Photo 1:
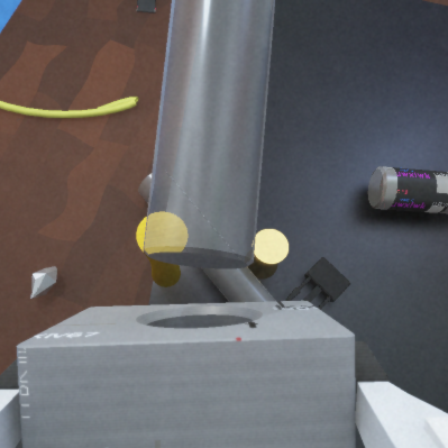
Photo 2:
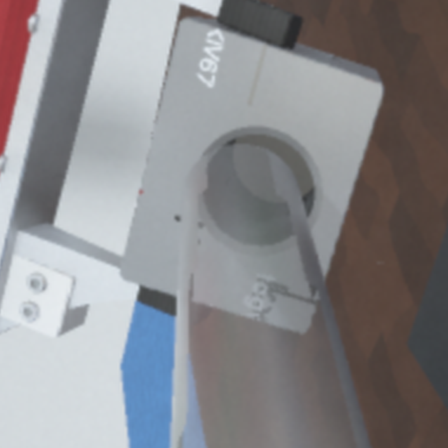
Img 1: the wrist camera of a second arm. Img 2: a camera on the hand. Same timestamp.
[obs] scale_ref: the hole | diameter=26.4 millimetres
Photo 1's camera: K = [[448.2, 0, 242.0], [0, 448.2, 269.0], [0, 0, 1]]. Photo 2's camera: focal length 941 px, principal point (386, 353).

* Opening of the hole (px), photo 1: (200, 315)
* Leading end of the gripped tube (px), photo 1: (198, 261)
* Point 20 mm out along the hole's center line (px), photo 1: (197, 232)
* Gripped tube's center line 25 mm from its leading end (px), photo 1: (208, 159)
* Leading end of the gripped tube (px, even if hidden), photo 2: (241, 199)
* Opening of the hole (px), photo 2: (257, 192)
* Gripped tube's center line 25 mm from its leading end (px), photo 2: (246, 243)
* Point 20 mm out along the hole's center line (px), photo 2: (248, 208)
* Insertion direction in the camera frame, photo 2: [-0.03, -0.33, 0.94]
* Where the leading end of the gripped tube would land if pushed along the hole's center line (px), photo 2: (248, 189)
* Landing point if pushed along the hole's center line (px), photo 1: (200, 317)
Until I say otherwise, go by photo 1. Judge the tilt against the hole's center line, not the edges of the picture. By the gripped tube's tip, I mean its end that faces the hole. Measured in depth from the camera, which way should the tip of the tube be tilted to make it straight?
Away from the camera
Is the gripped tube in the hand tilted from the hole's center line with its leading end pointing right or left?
Left
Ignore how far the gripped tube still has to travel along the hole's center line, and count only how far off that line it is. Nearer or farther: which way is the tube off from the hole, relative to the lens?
Nearer
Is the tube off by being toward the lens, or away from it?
Toward the lens, 2.3 mm.
